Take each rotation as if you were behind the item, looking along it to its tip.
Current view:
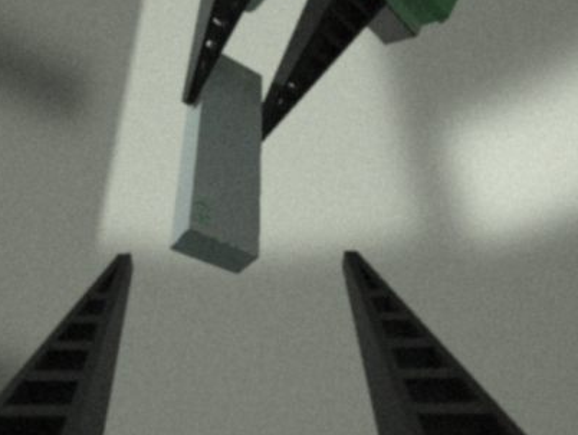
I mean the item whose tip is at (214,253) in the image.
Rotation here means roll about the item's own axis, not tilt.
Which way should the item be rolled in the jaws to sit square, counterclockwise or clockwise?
counterclockwise

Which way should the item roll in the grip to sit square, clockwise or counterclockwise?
counterclockwise
